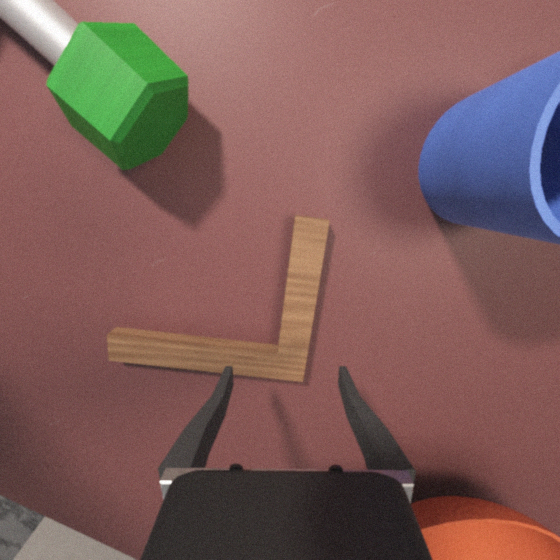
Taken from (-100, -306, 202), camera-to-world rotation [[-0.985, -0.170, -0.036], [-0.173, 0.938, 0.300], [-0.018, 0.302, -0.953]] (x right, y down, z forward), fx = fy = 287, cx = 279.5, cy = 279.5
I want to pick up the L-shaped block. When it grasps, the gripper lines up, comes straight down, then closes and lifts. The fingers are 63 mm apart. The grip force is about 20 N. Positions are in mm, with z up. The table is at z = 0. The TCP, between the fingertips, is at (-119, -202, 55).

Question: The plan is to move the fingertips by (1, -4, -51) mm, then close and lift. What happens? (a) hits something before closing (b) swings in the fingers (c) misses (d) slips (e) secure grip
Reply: e

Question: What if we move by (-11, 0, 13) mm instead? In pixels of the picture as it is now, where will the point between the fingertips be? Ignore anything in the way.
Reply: (304, 393)

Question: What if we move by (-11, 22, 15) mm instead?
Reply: (298, 427)
